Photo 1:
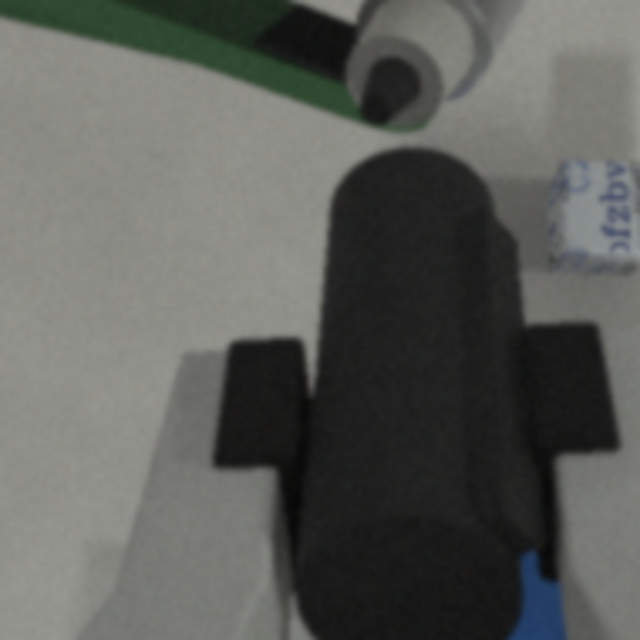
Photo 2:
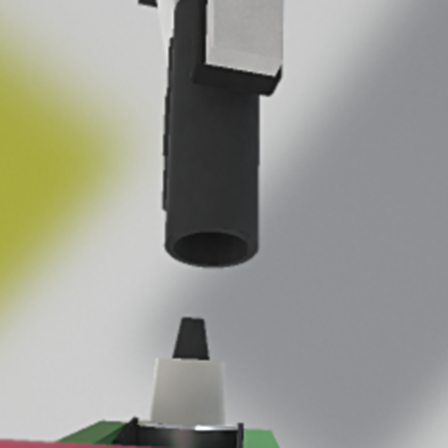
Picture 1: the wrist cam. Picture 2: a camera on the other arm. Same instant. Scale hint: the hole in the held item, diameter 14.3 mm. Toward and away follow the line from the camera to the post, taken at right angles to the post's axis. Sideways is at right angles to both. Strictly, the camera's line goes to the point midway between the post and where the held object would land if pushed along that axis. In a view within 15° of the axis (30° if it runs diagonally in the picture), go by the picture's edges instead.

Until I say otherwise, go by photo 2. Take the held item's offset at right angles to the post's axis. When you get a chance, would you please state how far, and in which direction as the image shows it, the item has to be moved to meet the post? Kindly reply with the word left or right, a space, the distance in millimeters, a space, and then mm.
left 2.7 mm
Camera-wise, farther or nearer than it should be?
Farther
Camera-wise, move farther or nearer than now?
Nearer
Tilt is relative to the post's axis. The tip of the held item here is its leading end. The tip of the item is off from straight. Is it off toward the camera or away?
toward
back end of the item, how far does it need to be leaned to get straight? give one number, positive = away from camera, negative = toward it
-17°
